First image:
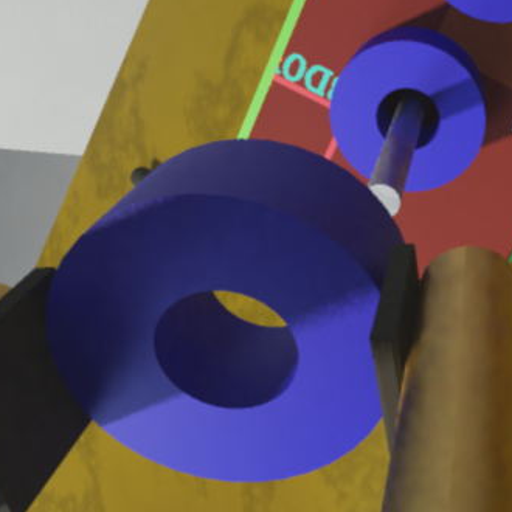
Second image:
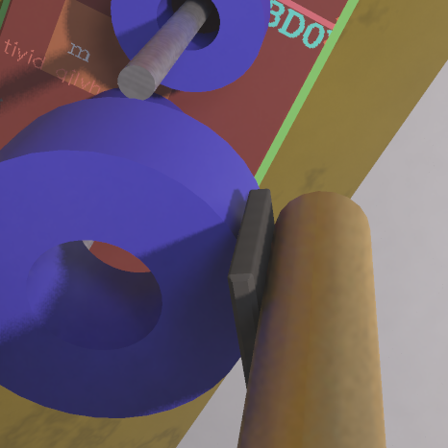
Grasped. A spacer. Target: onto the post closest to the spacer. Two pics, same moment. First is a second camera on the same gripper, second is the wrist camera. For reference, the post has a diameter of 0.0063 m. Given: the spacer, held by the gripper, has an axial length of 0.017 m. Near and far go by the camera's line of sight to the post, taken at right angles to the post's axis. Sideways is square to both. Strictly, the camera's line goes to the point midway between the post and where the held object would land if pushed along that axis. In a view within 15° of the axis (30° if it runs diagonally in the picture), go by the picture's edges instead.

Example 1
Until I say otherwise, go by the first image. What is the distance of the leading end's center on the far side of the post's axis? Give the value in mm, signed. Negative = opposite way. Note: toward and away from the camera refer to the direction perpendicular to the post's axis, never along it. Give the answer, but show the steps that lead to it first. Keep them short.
The first image: leading end at (268, 276), post at (381, 201)
The second image: leading end at (133, 225), post at (136, 83)
Let g be the gap along the axis, d the offset away from the first image's camera, and s the offset to the right in the first image
s ≈ -10.4 mm
In the first image it looks 12.9 mm out along the axis: 0.4 g + 0.91 d + 0.09 s = 12.9
In the second image it looks 14.8 mm out along the axis: 0.39 g - 0.88 d + 0.26 s = 14.8
Solving: g = 39.8 mm, d = -2.3 mm
Answer: -2.3
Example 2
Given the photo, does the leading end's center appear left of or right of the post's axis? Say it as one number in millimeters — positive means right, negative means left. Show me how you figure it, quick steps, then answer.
Leading end at (268, 276), post at (381, 201)
Gap along the axis ≈ 39.7 mm
Pushed straight on, it lands at (328, 164)
Its miss has a component of 63.5 px left
Scale that way ≈ 6.1 px/mm
Offset = 63.5 / 6.1 = 10.4 mm
Answer: -10.4
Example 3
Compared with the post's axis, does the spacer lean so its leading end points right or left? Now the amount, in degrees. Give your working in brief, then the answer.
Leading end at (268, 276)
10 mm back along its center line: (245, 318)
If it were straight, that would be at (245, 318)
The difference has a component of 0.0 px left
At about 9.49 px/mm, that's 0.0 / 9.49 = 0.0 mm
Its tail end leans asin(0.0 / 10) = 0° that way
Answer: 0 deg
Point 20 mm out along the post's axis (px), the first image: (364, 253)
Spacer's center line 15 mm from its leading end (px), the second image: (99, 288)
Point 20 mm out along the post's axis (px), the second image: (103, 123)
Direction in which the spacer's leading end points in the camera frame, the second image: [-0.05, -0.46, 0.89]
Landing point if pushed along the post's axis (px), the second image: (189, 119)
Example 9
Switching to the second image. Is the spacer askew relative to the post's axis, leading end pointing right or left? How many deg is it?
0 deg
